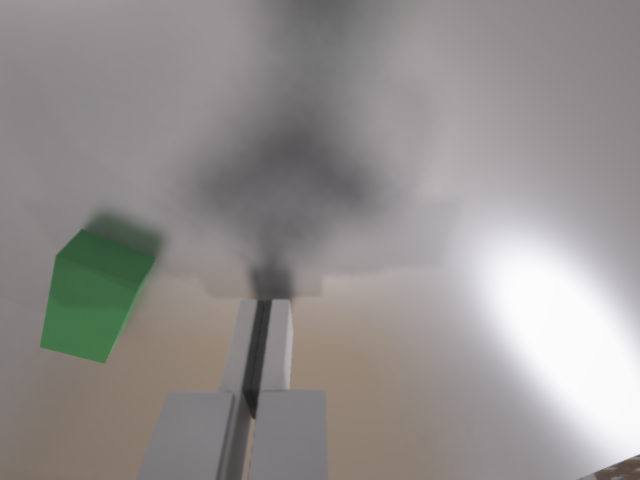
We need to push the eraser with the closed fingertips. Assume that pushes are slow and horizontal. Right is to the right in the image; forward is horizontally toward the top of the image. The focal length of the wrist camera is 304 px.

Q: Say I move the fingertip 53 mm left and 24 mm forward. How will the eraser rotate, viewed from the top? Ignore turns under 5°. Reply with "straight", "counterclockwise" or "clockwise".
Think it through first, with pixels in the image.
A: The push goes from [268, 316] to [79, 269].
In the image, it goes mostly left.
The center of mass is at [94, 305].
The push's line passes above the center of mass.
Pushing left, above the center of mass, turns it counterclockwise.
Answer: counterclockwise
